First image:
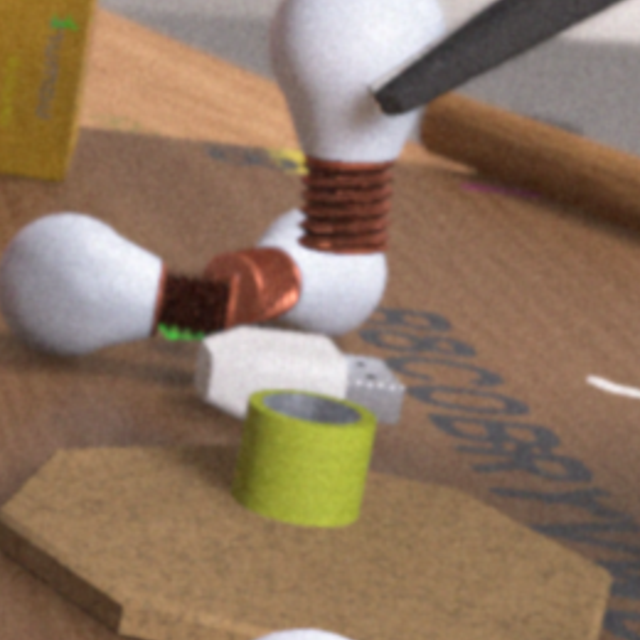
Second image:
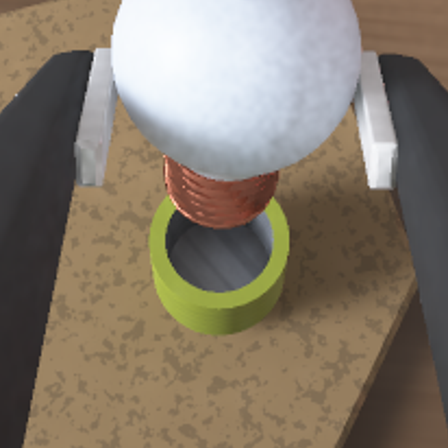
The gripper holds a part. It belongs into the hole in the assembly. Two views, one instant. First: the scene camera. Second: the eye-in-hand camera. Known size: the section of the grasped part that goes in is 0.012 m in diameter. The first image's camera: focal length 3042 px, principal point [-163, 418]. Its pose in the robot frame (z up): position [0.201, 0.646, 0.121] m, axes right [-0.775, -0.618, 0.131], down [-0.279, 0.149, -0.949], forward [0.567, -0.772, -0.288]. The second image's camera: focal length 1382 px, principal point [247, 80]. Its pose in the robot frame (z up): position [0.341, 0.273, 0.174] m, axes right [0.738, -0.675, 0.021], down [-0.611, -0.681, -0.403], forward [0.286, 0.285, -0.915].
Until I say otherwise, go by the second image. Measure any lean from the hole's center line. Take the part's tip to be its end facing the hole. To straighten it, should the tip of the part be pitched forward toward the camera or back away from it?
The tip should be pitched back away from the camera.
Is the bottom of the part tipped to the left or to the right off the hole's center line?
left
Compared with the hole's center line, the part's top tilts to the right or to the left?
right
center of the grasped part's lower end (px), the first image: [342, 247]
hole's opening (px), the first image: [312, 408]
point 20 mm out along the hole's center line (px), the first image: [340, 257]
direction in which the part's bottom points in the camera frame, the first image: [-0.03, 0.97, 0.25]
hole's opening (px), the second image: [219, 239]
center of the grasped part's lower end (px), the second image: [220, 178]
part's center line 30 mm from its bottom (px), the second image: [240, 24]
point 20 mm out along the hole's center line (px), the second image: [219, 181]
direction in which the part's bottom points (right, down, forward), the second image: [-0.07, 0.49, 0.87]
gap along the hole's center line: 21 mm
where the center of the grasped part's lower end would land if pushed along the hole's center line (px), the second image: [219, 239]
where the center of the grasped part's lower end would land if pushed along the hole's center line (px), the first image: [312, 408]
